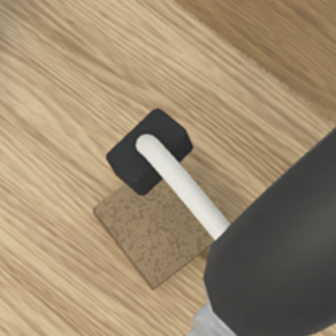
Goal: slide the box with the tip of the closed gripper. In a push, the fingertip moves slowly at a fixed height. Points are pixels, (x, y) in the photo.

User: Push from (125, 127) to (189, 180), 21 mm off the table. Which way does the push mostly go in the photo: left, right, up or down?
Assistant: right

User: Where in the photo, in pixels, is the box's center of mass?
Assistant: (162, 219)

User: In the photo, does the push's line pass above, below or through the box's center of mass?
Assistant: Above it

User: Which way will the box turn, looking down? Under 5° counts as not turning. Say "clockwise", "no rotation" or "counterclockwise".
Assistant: clockwise
